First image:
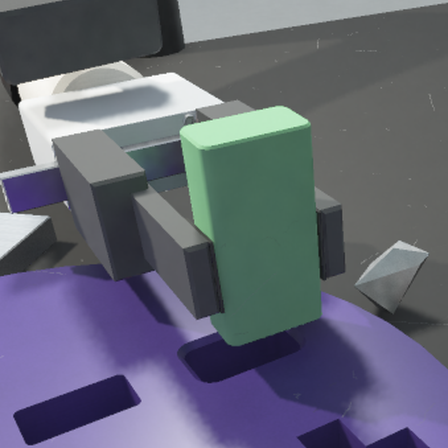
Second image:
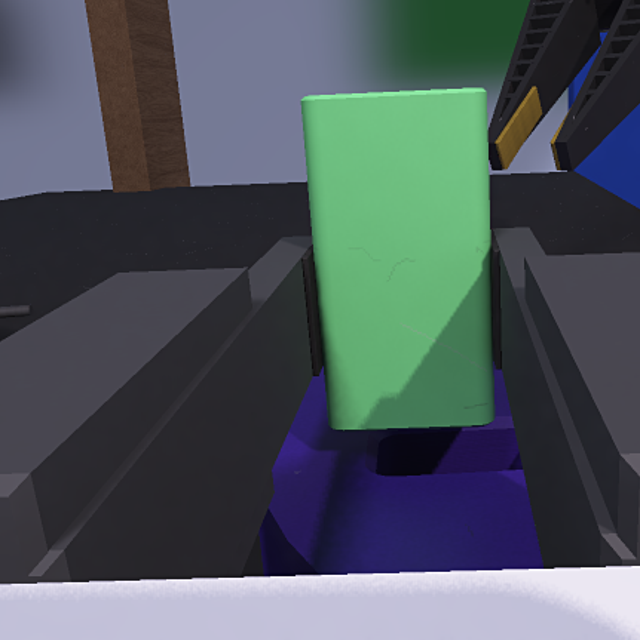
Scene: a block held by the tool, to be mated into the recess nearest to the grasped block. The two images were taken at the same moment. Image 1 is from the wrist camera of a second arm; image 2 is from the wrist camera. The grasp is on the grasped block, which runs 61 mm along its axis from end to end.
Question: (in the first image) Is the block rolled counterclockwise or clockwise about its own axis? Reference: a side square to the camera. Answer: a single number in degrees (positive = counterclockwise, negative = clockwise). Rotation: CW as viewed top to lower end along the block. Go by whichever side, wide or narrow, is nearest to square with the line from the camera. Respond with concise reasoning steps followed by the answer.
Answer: Across its lower end, its midline runs from (221, 334) to (310, 304)
Square to the camera, that would run from (217, 324) to (315, 314)
So it's rolled about 22° counterclockwise
Answer: 22
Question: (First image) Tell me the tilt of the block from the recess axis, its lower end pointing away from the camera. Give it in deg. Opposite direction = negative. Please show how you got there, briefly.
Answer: Lower end at (266, 319)
50 mm back along its center line: (249, 166)
If it were straight, that would be at (249, 166)
The difference has a component of 0.0 px toward the camera
At about 1.43 px/mm, that's 0.0 / 1.43 = 0.0 mm
Its top leans asin(0.0 / 50) = 0° that way
Answer: 0
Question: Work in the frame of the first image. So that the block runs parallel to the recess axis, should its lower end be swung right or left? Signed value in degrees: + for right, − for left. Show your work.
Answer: Lower end at (266, 319)
50 mm back along its center line: (249, 166)
If it were straight, that would be at (249, 166)
The difference has a component of 0.0 px left
At about 3.69 px/mm, that's 0.0 / 3.69 = 0.0 mm
Its top leans asin(0.0 / 50) = 0° that way
Answer: 0
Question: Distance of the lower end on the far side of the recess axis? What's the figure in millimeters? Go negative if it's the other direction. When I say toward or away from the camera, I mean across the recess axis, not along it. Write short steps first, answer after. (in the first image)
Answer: The first image: lower end at (266, 319), recess at (242, 346)
The second image: lower end at (412, 411), recess at (460, 443)
Let g be the gap along the axis, d the offset away from the first image's camera, and s the offset to the right in the first image
s ≈ 8.7 mm
In the first image it looks 7.5 mm out along the axis: 0.82 g + 0.57 d - 0.01 s = 7.5
In the second image it looks 6.6 mm out along the axis: 0.9 g - 0.41 d + 0.15 s = 6.6
Solving: g = 7.2 mm, d = 2.9 mm
Answer: 2.9
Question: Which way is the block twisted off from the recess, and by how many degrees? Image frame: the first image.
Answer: Clockwise, 2°
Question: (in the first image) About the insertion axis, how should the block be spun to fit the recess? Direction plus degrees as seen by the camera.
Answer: CCW 2°
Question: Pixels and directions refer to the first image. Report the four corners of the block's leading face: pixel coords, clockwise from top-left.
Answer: (210, 321), (297, 292), (323, 317), (232, 348)
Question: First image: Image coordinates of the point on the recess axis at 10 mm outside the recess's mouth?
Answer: (238, 320)
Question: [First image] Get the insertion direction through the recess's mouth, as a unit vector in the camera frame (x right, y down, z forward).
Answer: [0.03, 0.80, 0.60]
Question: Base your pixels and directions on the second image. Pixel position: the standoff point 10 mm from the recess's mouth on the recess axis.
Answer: (458, 397)
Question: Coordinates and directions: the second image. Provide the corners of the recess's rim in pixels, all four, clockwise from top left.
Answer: (378, 426), (534, 418), (553, 462), (374, 472)
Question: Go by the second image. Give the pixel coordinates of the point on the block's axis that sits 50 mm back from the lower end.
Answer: (399, 157)
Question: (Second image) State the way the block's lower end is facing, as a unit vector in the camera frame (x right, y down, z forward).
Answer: [0.04, 0.97, 0.24]
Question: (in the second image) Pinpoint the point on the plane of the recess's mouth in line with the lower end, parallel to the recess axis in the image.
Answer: (414, 444)
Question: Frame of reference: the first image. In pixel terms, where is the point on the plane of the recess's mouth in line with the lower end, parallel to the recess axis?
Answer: (269, 338)
